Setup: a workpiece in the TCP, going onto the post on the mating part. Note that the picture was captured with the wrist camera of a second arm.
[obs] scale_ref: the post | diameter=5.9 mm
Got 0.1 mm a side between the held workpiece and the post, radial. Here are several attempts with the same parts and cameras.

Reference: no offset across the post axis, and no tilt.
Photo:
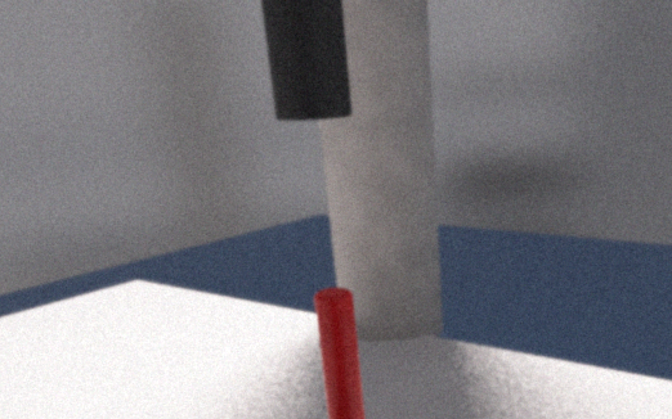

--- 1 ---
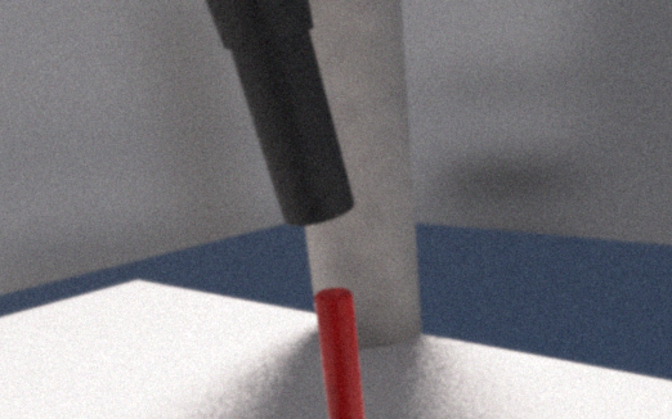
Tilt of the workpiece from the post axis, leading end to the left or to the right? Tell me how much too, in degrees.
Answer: right, 9.7 degrees
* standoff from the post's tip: 12.0 mm

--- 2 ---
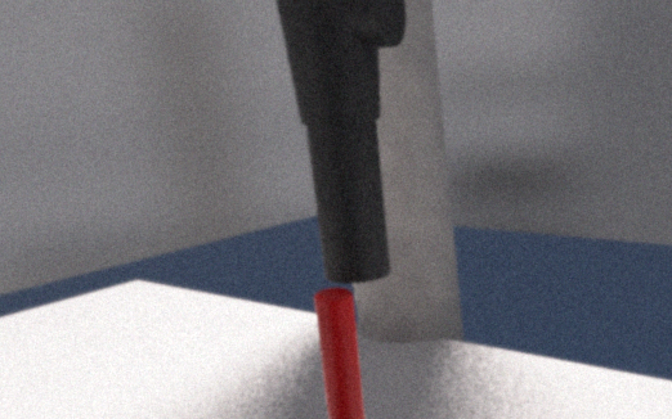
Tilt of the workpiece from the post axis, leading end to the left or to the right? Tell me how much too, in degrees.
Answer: right, 1.0 degrees
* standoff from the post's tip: 0.3 mm

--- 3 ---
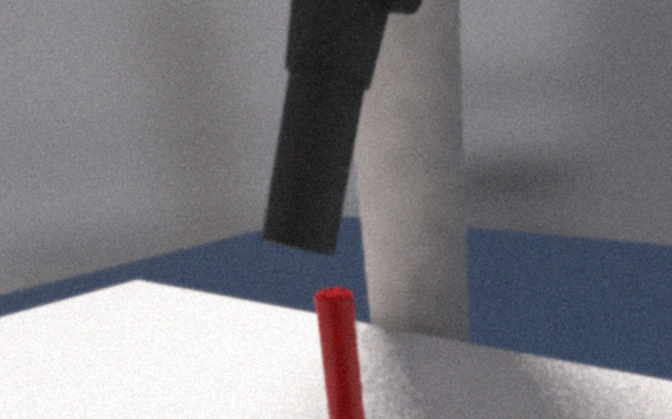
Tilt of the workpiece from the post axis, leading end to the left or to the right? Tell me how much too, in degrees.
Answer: left, 16.7 degrees
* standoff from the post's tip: 7.8 mm

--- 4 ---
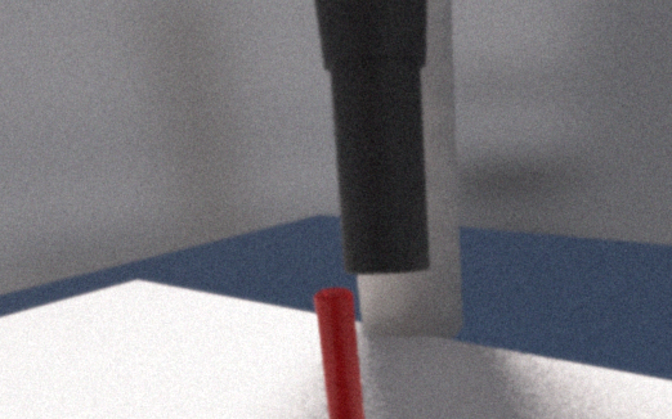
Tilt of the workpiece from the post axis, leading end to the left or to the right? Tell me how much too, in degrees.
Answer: left, 1.5 degrees
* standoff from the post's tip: 7.9 mm
